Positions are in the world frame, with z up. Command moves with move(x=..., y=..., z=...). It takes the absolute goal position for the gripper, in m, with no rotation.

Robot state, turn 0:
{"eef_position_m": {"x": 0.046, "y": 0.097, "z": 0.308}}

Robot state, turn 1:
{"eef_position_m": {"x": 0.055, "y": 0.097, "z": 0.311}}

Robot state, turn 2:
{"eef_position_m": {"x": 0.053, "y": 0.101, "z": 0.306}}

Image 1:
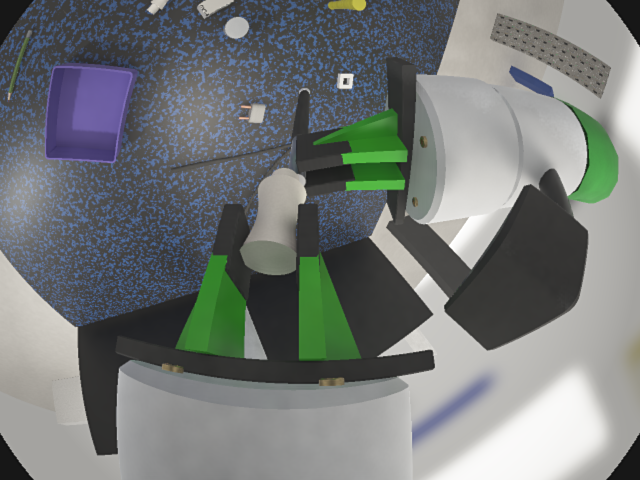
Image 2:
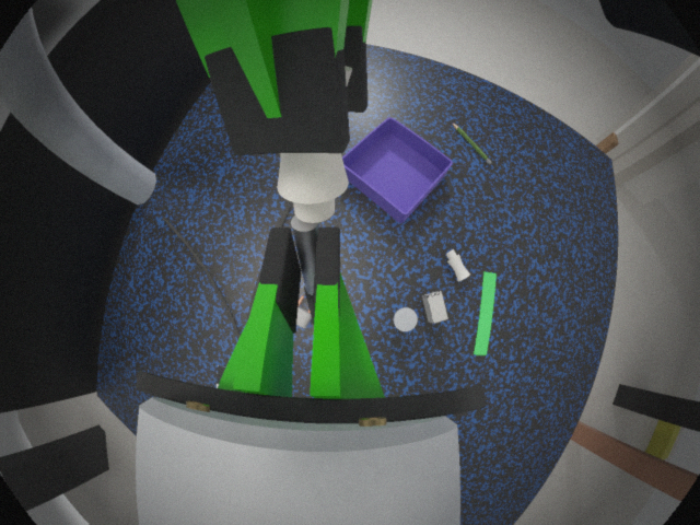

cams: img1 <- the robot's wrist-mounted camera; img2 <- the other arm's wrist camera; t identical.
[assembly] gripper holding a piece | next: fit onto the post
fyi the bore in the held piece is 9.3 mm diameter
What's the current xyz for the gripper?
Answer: {"x": 0.053, "y": 0.101, "z": 0.306}
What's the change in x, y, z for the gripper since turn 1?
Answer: {"x": -0.002, "y": 0.004, "z": -0.005}
